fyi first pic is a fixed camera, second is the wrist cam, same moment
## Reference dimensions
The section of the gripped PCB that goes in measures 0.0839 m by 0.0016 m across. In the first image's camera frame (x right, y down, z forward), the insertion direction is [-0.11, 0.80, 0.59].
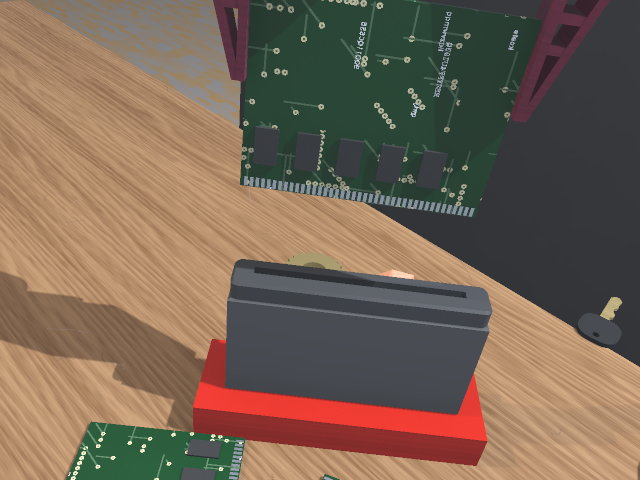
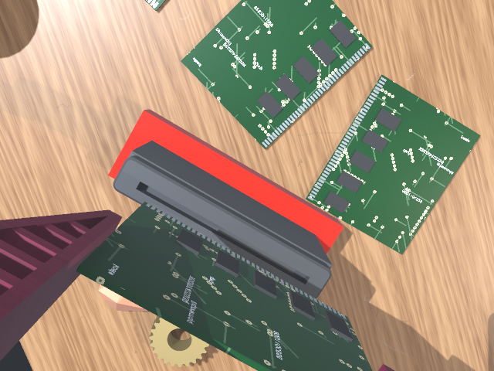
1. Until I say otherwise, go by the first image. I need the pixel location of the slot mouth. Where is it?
(360, 282)
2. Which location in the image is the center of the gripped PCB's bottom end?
(358, 200)
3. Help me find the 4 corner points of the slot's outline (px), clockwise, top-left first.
(254, 266), (465, 292), (466, 298), (253, 272)
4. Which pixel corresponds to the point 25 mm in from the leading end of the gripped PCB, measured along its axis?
(370, 136)
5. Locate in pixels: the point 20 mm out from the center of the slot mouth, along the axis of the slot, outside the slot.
(368, 242)
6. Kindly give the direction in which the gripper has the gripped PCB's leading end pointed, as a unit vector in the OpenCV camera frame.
[-0.13, 0.80, 0.59]
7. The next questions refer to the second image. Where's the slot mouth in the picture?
(224, 234)
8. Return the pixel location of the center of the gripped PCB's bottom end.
(247, 262)
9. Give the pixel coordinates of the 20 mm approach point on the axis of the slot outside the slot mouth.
(223, 247)
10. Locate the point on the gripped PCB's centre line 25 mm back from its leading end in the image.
(247, 287)
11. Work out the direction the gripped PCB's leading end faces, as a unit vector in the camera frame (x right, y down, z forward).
[0.00, -0.18, 0.98]
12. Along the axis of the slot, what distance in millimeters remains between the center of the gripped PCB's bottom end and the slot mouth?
42.0 mm
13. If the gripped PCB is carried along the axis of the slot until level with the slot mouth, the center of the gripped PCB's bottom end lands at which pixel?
(245, 230)
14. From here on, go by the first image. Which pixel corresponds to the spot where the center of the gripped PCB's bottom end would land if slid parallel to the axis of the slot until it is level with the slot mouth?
(342, 290)
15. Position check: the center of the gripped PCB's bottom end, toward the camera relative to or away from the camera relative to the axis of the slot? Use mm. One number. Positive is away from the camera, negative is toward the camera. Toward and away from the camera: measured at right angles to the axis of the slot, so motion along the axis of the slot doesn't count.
-6.7
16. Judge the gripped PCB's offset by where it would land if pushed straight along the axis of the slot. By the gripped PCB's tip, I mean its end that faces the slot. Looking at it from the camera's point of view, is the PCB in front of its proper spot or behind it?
front
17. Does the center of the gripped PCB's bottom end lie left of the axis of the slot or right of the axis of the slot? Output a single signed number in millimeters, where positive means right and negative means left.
-6.5
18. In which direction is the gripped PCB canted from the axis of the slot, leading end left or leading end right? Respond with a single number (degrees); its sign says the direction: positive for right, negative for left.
-1
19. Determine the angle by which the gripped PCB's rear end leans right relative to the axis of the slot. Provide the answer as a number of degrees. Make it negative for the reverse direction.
1
